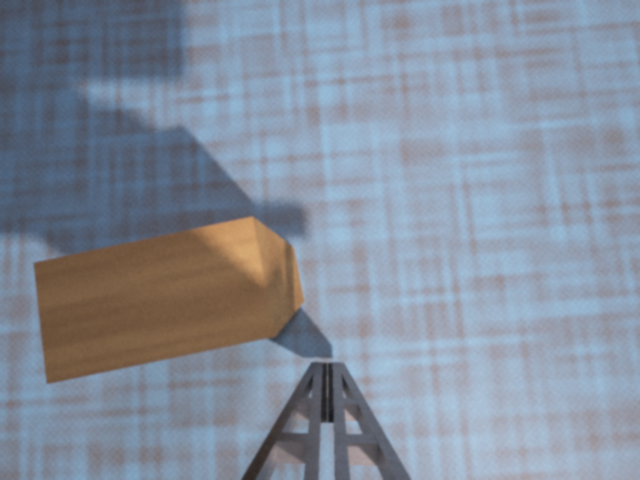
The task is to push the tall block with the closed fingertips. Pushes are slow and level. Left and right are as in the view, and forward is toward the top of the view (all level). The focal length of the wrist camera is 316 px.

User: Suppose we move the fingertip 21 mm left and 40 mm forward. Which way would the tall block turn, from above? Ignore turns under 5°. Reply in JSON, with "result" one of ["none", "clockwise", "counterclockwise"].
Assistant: {"result": "counterclockwise"}

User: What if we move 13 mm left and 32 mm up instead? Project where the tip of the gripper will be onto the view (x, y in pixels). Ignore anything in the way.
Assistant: (271, 406)

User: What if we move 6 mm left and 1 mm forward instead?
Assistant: (309, 364)
